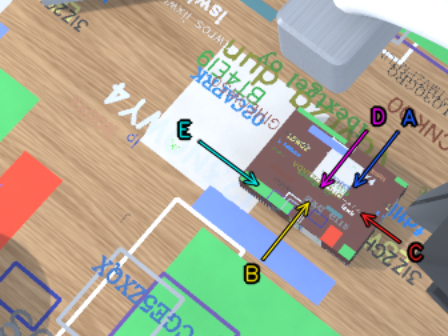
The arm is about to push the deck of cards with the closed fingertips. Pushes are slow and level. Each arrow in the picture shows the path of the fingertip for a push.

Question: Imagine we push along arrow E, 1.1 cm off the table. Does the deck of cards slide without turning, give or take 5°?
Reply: No
